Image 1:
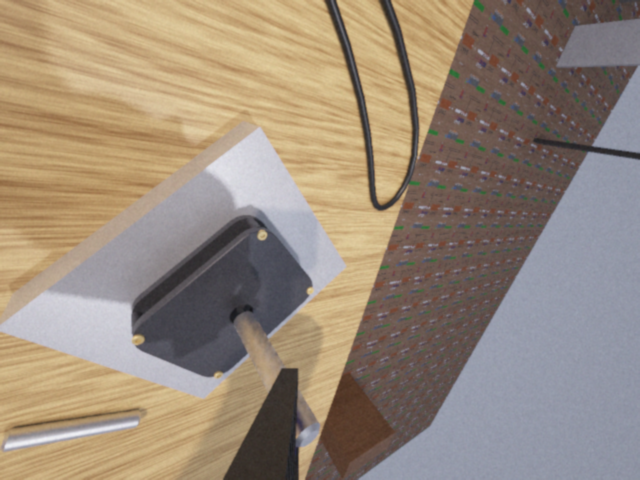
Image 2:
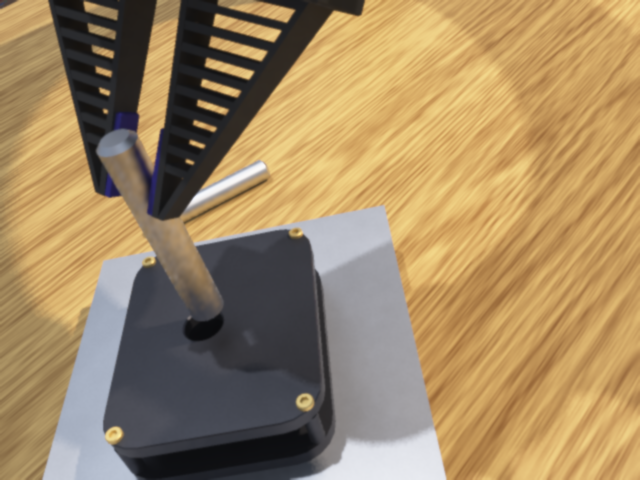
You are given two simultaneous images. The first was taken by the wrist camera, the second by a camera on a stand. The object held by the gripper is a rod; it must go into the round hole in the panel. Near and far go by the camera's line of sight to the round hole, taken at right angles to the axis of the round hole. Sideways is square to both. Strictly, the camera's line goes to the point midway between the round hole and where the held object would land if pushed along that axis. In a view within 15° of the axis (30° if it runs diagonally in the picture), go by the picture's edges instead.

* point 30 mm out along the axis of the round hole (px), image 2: (173, 262)
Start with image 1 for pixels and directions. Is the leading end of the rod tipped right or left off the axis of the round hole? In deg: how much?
left, 1 deg
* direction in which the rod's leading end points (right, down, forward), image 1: [-0.56, -0.46, 0.69]
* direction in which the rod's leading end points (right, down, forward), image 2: [0.24, 0.72, 0.65]
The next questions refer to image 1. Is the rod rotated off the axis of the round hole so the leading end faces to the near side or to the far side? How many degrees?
near side, 2 deg
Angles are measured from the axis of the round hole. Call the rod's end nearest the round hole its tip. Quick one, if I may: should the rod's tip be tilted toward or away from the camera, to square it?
Away
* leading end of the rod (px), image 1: (243, 318)
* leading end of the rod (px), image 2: (208, 310)
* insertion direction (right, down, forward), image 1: [-0.53, -0.43, 0.73]
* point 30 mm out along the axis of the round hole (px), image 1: (260, 351)
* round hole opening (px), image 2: (203, 324)
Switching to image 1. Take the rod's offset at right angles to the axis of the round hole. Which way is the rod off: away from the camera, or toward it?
toward
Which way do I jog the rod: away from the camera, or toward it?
away
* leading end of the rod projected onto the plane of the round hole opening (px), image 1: (239, 310)
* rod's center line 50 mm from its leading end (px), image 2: (147, 198)
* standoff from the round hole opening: 7 mm
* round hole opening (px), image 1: (241, 314)
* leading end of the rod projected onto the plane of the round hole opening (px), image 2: (215, 324)
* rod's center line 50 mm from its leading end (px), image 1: (284, 392)
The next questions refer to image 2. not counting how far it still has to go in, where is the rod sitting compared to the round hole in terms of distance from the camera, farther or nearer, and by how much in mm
nearer, 3 mm
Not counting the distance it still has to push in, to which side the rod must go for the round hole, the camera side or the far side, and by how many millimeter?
To the far side, 3 mm.
